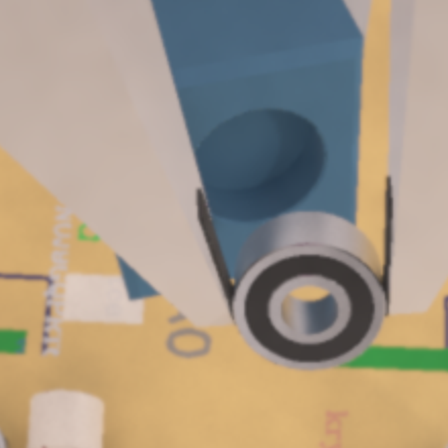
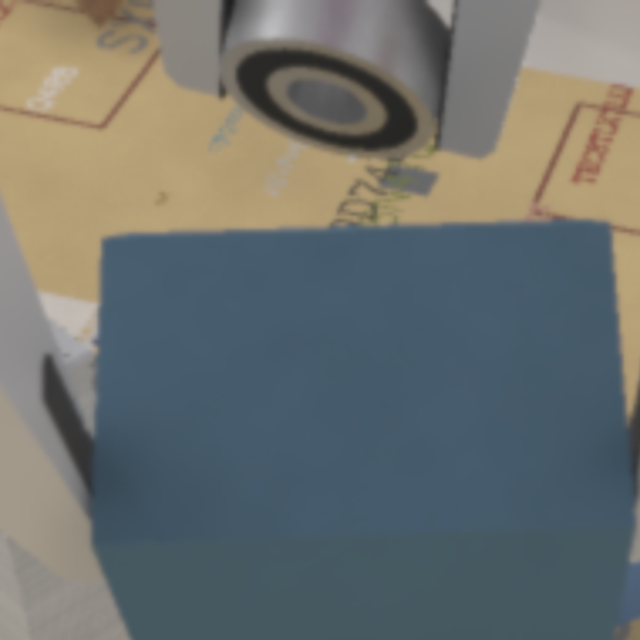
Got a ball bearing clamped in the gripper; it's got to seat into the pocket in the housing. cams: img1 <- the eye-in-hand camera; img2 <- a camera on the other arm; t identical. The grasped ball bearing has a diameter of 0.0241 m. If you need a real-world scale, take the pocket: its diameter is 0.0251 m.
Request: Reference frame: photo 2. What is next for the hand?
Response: Swing the ball bearing's rear end 15° left and 15° farther from the camera, pivoting on its leading end. Shift the ball bearing 3 mm farther from the camera. Then push it straight in.
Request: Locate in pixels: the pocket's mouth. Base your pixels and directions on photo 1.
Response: (258, 169)
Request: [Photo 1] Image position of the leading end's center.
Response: (308, 277)
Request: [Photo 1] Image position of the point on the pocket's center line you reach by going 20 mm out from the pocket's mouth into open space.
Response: (291, 246)
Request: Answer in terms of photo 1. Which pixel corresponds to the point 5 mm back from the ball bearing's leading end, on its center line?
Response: (309, 294)
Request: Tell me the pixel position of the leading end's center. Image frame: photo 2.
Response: (326, 101)
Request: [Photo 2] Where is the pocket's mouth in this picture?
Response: (332, 349)
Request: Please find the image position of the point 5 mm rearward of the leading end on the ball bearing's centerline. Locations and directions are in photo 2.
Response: (337, 59)
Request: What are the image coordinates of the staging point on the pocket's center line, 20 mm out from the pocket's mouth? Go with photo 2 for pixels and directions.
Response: (329, 192)
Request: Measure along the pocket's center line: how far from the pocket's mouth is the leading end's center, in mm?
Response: 30 mm
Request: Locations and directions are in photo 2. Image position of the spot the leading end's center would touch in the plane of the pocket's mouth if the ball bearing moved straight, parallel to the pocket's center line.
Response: (331, 335)
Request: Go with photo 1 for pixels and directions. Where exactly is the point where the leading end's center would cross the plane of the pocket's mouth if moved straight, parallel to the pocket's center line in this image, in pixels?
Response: (258, 158)
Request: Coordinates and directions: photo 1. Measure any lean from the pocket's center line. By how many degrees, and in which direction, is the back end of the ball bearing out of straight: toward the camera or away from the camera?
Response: 18°, toward the camera
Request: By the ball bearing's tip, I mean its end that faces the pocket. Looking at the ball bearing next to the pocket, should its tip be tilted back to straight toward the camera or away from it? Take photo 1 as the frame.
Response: Its tip should be tilted back toward the camera.
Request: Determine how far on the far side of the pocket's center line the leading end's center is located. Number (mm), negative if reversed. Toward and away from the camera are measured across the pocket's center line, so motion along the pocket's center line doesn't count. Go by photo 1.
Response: -2
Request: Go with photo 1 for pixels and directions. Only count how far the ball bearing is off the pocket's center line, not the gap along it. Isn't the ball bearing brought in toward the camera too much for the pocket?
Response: Yes
